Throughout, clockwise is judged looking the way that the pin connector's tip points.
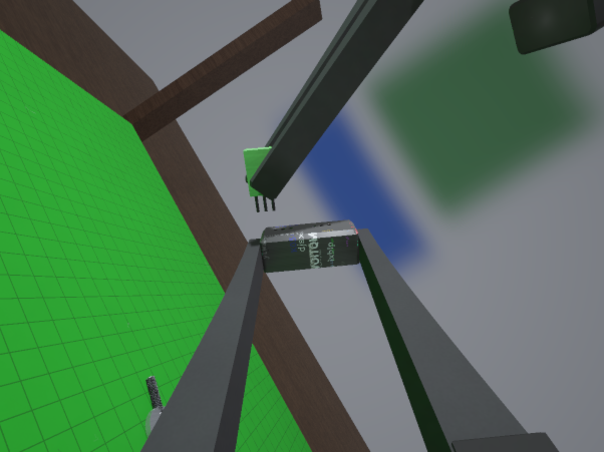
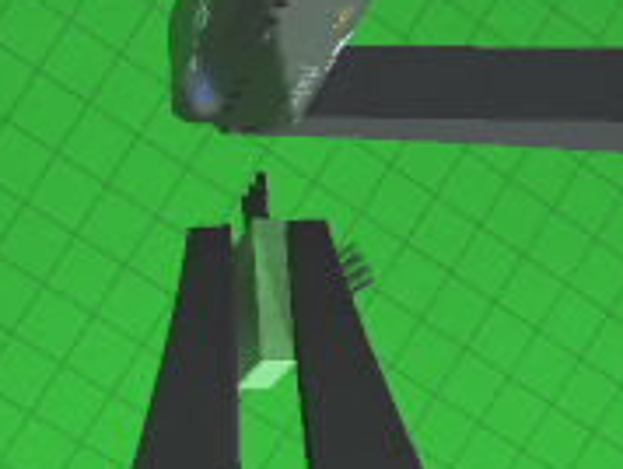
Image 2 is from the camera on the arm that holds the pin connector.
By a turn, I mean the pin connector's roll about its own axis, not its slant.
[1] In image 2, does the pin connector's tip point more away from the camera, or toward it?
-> Away
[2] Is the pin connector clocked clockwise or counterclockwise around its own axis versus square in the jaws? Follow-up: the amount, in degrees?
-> 18° clockwise
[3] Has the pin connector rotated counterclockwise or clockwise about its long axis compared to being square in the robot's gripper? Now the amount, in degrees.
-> 18° clockwise
